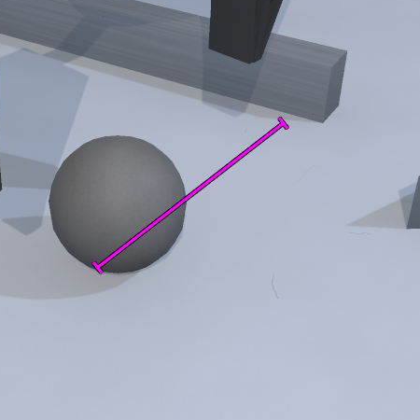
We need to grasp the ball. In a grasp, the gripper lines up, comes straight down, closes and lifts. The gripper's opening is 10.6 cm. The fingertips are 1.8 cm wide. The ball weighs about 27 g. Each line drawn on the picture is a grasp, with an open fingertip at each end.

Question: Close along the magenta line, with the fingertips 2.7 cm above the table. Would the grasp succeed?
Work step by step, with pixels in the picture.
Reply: Open fingertips: (97, 267) and (283, 123)
Way in: clear.
The fingers overlap it by 1.4 cm from their tips.
They only catch its edge, so the first finger pushes it aside.
Answer: No
